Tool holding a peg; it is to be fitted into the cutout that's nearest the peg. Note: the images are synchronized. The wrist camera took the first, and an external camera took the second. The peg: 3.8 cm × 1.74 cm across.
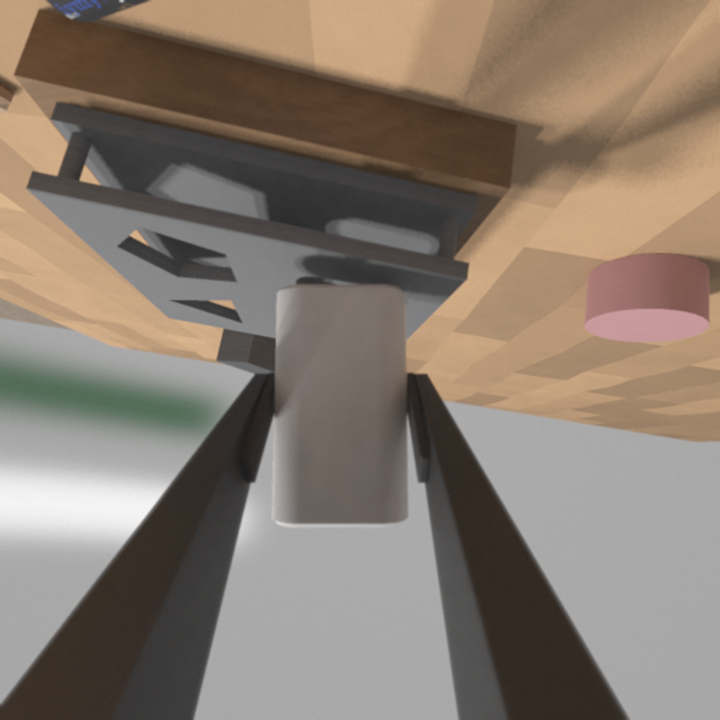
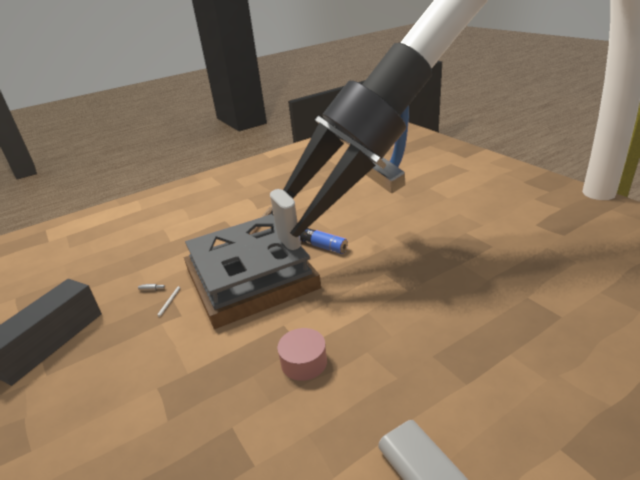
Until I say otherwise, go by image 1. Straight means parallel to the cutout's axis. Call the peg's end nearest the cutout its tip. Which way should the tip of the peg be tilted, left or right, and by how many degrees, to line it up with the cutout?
Right, 10 degrees
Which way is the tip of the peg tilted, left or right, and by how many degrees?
Left, 10 degrees
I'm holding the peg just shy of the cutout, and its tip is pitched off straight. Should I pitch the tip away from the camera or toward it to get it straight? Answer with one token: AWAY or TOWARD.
AWAY
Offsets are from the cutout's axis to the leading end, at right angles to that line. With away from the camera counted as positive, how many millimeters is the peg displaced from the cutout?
-17.3 mm
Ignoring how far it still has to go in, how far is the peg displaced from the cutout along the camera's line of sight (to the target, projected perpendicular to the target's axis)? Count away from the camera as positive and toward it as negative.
-17.3 mm
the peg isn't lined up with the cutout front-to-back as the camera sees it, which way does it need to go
back, away from the camera
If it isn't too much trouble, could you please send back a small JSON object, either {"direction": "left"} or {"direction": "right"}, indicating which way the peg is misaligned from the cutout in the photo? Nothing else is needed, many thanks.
{"direction": "left"}
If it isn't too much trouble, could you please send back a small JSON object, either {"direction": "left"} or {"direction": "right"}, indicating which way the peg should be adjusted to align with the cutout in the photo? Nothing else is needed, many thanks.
{"direction": "right"}
